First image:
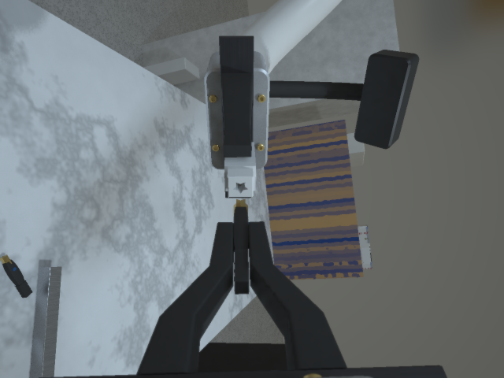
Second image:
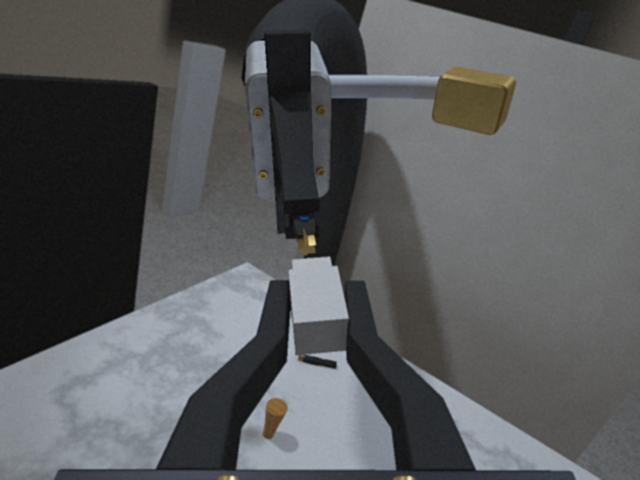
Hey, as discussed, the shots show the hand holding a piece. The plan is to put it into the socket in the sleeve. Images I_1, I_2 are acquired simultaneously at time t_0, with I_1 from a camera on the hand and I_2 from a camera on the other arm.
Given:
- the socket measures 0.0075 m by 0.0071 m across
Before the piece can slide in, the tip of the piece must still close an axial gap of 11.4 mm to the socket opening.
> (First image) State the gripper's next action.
It's lined up and straight, so slide it straight in.
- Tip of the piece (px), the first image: x=240, y=203
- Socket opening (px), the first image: x=240, y=187
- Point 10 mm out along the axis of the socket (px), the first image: x=240, y=201
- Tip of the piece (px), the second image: x=307, y=249
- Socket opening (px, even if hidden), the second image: x=311, y=270
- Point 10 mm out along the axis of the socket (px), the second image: x=308, y=251
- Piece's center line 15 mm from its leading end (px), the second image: x=304, y=224
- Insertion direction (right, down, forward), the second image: [0.12, 0.63, -0.77]
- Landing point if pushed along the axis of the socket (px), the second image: x=311, y=270
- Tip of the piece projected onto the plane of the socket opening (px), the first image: x=240, y=187
